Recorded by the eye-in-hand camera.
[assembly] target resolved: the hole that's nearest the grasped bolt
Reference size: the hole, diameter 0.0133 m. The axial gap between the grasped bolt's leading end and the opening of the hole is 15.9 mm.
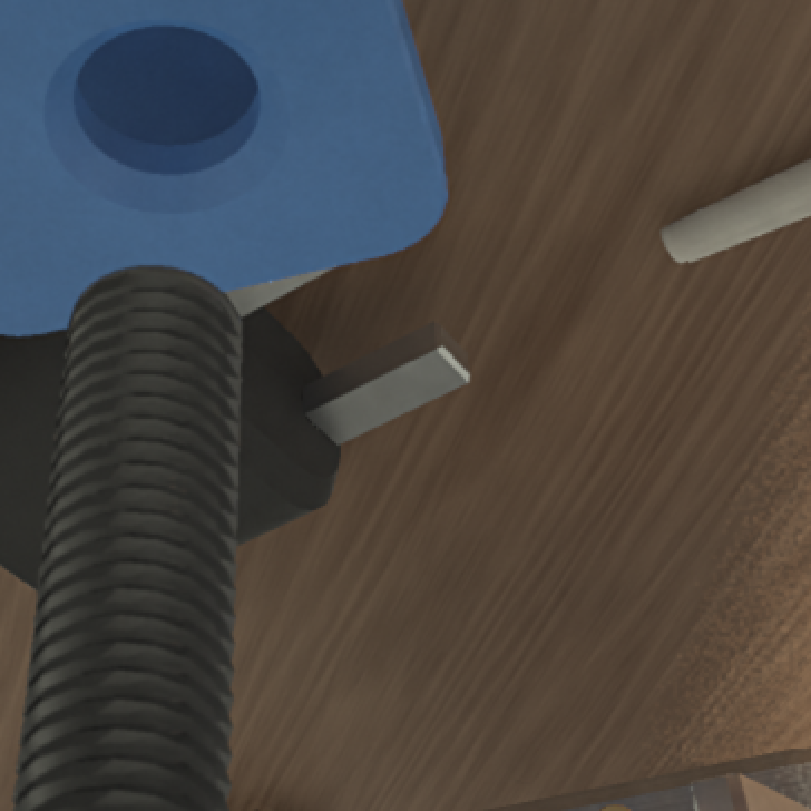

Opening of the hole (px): (166, 121)
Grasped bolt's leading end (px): (155, 327)
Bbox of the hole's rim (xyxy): [72, 44, 260, 192]
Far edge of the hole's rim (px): (164, 193)
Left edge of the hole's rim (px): (72, 117)
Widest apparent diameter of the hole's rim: 189 px
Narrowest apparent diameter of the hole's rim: 148 px
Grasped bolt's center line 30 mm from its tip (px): (130, 682)
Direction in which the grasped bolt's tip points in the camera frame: [0.00, -0.76, 0.65]
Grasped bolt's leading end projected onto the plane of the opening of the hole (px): (160, 169)

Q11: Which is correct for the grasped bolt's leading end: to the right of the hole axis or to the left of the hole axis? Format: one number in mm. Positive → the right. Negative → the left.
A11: -0.4

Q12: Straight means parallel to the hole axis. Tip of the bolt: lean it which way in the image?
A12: Left

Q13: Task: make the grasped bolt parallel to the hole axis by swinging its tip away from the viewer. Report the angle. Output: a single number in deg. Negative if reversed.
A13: -3.5

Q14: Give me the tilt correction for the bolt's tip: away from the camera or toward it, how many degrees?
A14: Toward the camera, 3.5°

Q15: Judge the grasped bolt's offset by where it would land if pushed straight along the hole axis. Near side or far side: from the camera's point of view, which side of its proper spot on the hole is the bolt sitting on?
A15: Far side

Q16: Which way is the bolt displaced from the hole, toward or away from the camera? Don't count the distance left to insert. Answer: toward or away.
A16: away
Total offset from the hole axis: 4.5 mm
